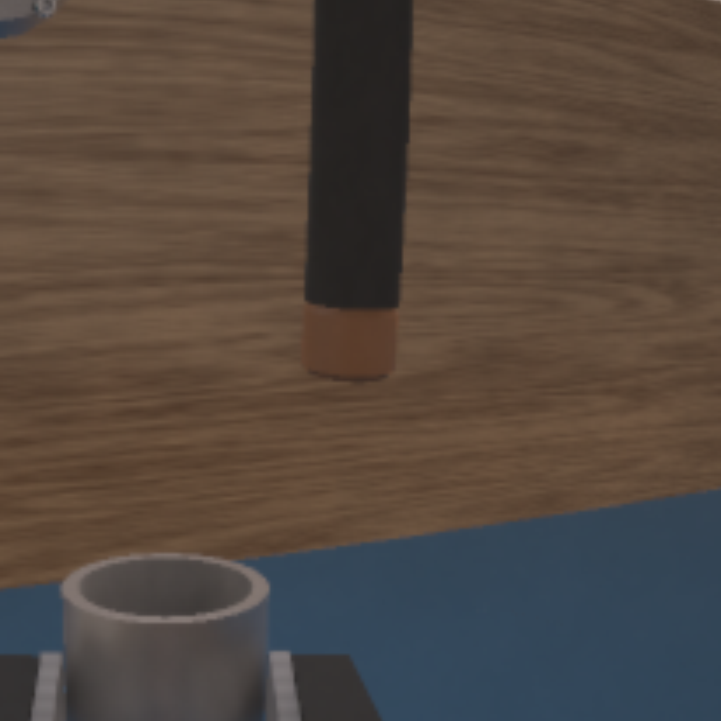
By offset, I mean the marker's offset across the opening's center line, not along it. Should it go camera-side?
Yes.
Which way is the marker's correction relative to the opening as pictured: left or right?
Left
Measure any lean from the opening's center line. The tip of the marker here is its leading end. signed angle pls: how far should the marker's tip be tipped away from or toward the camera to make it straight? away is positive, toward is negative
-6°
